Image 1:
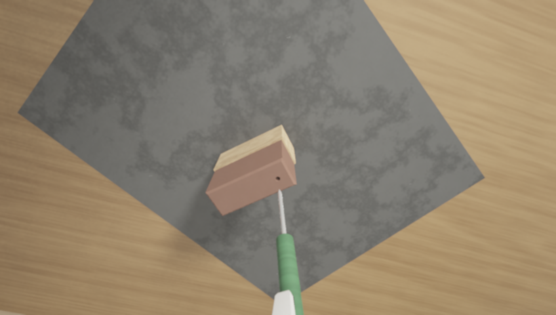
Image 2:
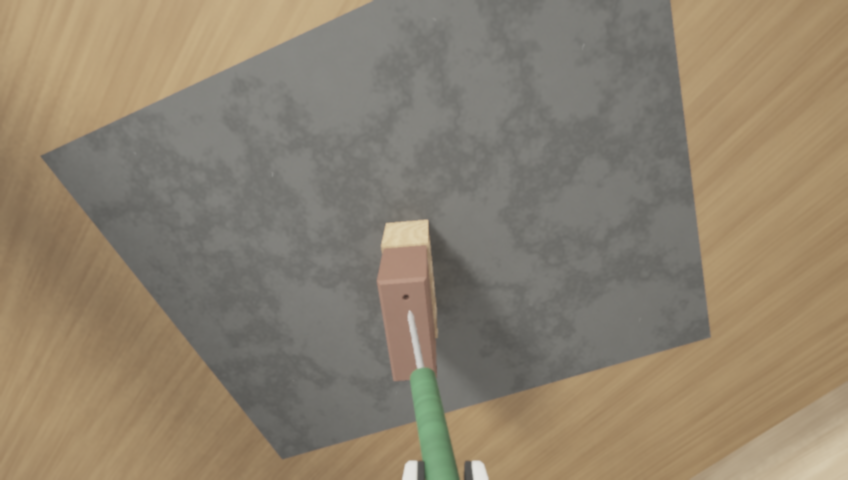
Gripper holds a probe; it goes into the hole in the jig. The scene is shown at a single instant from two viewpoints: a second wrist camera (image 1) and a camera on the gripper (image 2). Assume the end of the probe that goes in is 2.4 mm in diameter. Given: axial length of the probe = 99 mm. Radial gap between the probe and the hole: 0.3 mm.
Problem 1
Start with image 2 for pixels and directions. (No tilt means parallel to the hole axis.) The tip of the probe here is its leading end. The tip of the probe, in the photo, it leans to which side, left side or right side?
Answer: left
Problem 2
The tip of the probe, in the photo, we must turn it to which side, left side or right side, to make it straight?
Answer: right
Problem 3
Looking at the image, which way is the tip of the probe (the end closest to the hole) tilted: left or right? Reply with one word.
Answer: left
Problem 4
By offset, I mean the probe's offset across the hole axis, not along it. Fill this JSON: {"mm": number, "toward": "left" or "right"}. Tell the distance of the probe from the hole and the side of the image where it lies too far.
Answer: {"mm": 2, "toward": "right"}
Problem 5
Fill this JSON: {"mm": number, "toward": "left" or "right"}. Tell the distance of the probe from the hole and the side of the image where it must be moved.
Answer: {"mm": 2, "toward": "left"}
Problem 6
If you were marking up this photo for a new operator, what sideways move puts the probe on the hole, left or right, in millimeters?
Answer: Left, 2 mm
